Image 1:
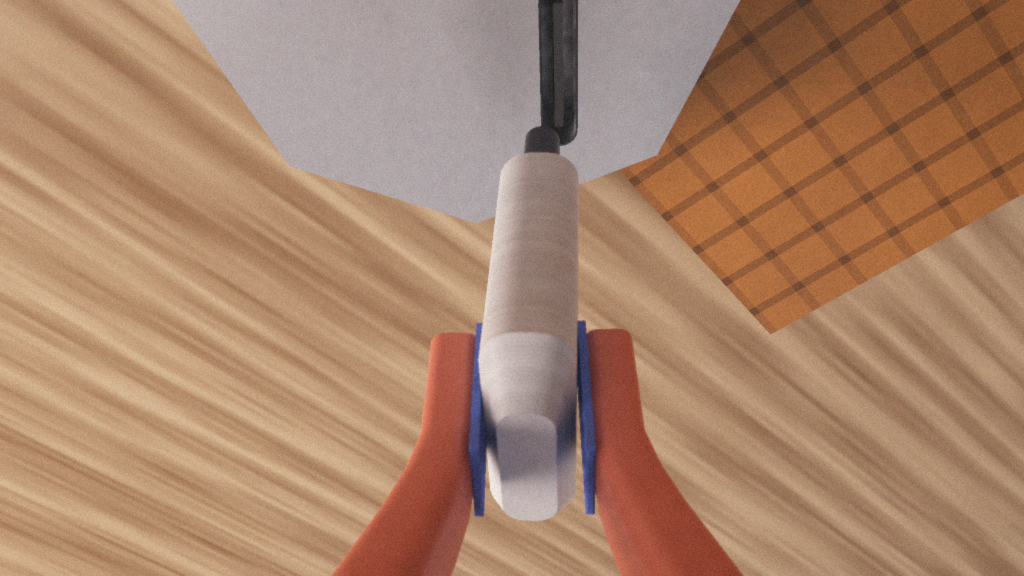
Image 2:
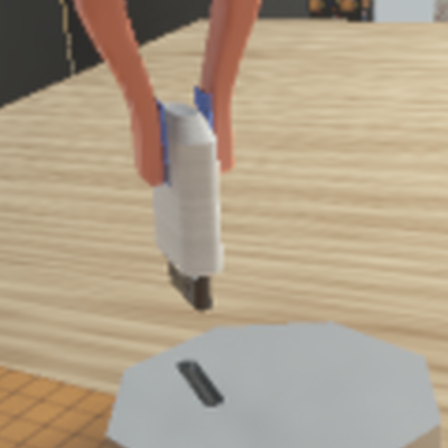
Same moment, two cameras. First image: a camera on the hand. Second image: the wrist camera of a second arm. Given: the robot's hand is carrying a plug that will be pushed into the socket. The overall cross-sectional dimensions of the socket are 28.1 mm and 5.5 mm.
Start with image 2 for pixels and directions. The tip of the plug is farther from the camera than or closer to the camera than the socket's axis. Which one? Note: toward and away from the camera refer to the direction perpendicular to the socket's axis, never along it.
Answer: farther
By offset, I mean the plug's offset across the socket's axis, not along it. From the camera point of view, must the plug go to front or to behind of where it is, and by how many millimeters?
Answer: To front, 12.1 mm
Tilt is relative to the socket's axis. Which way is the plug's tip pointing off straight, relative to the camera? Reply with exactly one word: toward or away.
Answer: toward
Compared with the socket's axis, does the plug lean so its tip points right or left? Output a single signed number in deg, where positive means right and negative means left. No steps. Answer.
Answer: -2
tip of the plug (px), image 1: (543, 201)
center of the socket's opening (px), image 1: (558, 69)
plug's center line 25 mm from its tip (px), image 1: (537, 311)
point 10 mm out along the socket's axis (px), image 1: (560, 98)
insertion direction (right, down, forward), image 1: [0.01, -0.63, 0.78]
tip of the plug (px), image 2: (190, 294)
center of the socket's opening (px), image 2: (199, 382)
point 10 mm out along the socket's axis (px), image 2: (196, 349)
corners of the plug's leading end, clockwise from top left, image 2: (167, 280), (184, 278), (214, 309), (196, 312)
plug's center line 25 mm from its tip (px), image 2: (185, 207)
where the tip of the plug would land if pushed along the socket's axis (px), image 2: (196, 361)
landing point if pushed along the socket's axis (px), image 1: (541, 132)
